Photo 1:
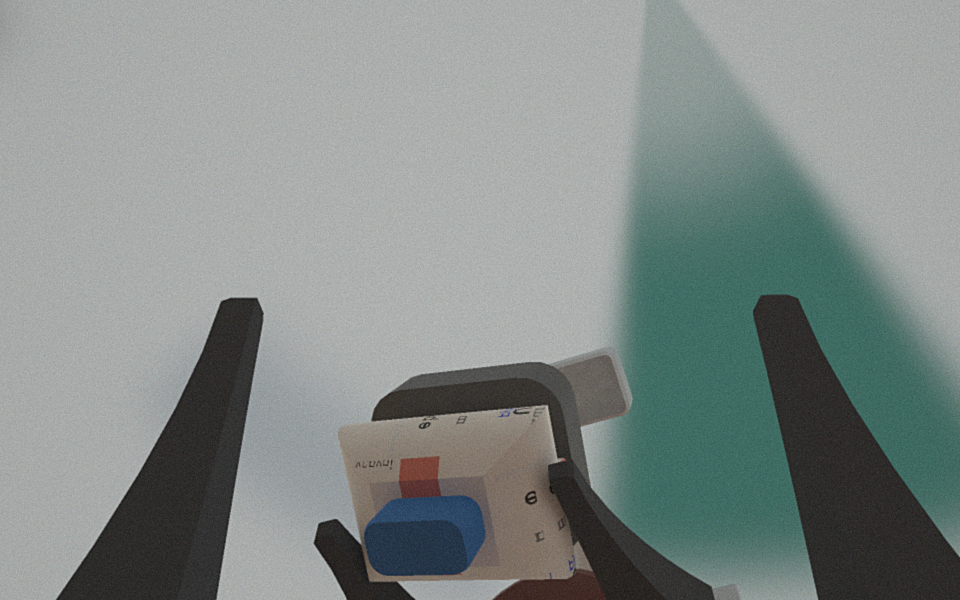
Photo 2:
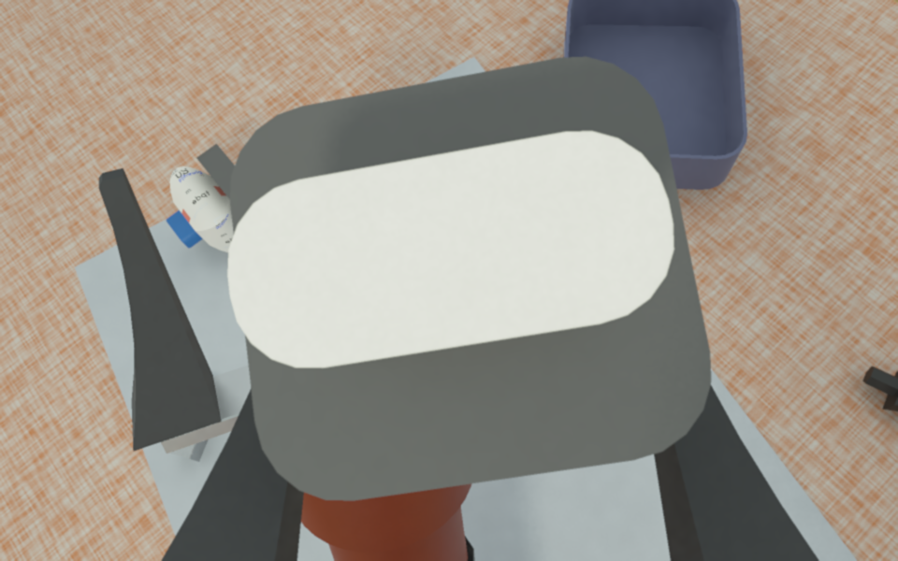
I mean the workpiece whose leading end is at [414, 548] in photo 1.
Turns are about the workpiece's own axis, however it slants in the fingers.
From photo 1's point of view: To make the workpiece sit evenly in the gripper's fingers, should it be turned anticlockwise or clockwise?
anticlockwise
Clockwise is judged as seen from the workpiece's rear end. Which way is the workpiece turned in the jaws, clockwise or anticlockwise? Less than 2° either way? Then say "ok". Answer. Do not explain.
anticlockwise
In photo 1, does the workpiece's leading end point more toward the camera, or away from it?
toward
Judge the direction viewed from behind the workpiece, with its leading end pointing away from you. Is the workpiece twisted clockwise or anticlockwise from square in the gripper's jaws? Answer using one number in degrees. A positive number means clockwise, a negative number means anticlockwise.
-8
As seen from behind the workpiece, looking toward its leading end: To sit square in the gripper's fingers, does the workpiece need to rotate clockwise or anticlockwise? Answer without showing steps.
clockwise
